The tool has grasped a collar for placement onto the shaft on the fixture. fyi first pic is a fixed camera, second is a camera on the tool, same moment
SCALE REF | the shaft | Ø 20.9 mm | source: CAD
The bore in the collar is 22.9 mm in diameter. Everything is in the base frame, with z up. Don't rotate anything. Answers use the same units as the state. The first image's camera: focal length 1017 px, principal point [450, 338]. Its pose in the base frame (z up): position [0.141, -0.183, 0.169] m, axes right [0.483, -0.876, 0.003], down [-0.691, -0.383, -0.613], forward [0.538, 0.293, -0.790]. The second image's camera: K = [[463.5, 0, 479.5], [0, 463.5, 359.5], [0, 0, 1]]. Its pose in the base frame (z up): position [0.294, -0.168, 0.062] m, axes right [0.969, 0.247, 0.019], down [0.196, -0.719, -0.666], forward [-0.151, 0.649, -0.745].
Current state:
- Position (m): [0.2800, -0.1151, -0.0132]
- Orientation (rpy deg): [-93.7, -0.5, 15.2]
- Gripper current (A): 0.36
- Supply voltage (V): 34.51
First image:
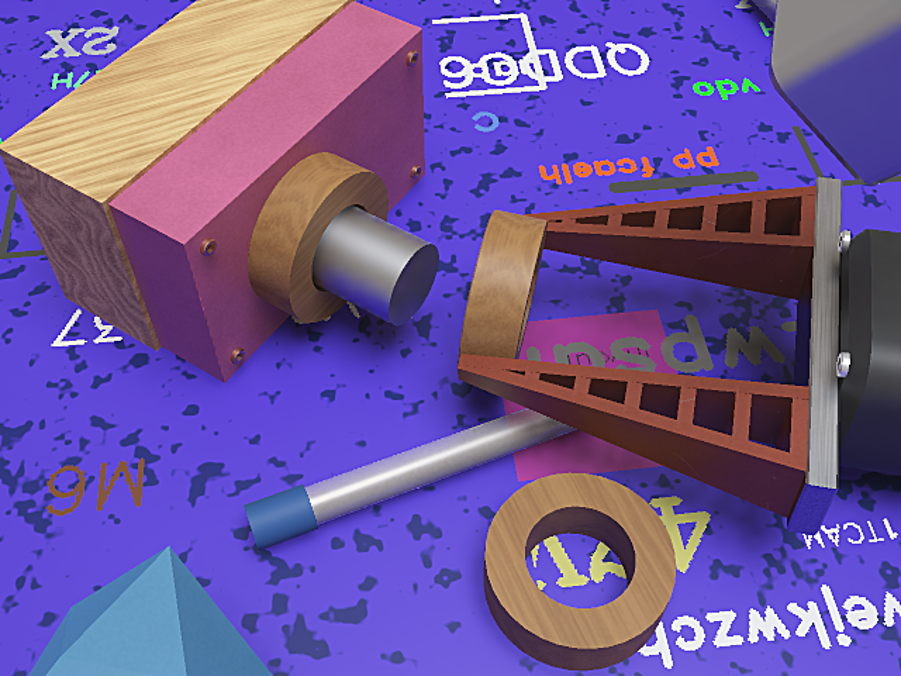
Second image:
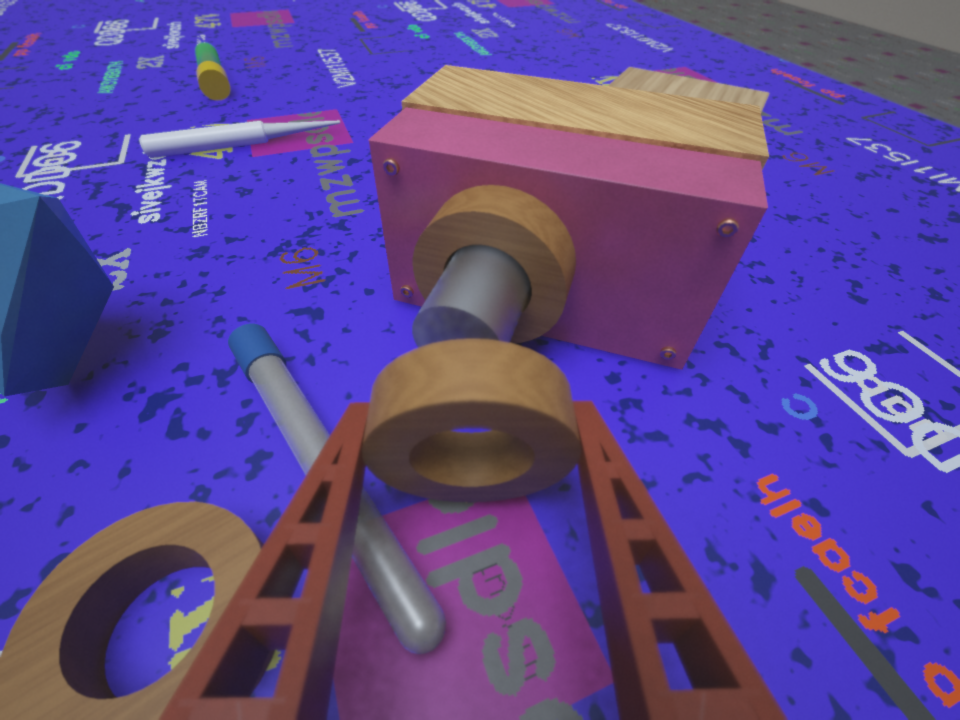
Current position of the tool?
[0.2800, -0.1151, -0.0132]
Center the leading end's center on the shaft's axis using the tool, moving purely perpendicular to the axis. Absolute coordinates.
[0.2723, -0.1145, -0.0111]
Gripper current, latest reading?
0.36 A
